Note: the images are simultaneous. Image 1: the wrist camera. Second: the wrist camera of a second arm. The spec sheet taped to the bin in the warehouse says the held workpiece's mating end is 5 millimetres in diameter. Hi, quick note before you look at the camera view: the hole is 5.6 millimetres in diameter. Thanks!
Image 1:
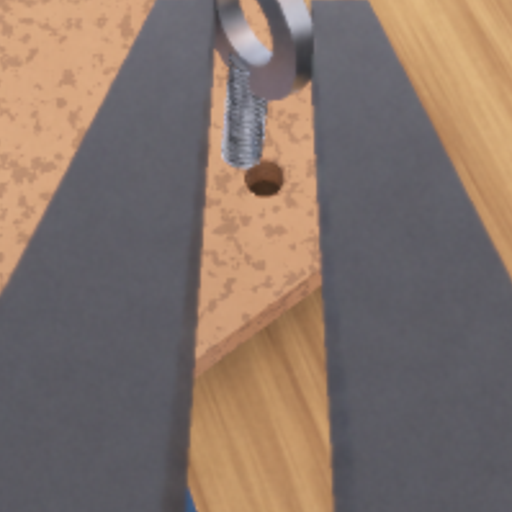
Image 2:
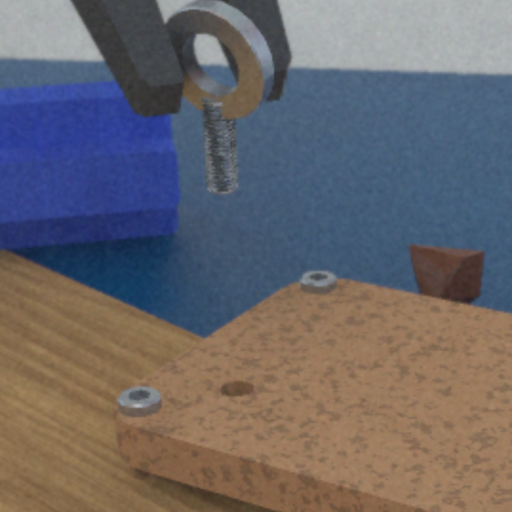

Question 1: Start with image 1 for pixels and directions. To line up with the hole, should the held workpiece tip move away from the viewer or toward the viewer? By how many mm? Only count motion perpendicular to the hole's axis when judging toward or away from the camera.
away, 10 mm
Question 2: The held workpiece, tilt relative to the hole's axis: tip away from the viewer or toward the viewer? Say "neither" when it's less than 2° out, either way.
toward
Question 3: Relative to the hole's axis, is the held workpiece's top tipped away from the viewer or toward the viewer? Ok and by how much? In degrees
away, 15°
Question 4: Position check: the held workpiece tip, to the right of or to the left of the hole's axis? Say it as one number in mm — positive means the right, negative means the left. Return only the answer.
-3
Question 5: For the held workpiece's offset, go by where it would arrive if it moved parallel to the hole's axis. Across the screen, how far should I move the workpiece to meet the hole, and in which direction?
3 mm to the right
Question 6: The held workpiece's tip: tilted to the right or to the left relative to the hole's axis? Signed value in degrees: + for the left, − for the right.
4
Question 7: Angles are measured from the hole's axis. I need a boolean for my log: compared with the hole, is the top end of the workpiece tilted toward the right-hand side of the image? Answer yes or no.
yes
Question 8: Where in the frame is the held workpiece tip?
[241, 153]
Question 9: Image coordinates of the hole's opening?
[264, 177]
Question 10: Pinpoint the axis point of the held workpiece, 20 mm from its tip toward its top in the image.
[253, 32]
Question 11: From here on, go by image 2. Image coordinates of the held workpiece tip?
[222, 185]
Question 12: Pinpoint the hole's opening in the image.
[236, 387]
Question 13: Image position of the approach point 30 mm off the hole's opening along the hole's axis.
[226, 207]
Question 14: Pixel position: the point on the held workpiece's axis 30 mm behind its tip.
[214, 12]
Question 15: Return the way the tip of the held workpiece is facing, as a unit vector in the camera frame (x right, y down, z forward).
[-0.03, 0.77, 0.64]
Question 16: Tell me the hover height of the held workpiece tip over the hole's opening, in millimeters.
30 mm
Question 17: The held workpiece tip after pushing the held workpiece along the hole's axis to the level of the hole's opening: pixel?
[231, 357]
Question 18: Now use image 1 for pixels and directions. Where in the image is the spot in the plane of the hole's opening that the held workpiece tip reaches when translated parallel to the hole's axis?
[243, 249]
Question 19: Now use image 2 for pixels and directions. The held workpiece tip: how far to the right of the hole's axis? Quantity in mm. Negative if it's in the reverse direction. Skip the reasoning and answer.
0
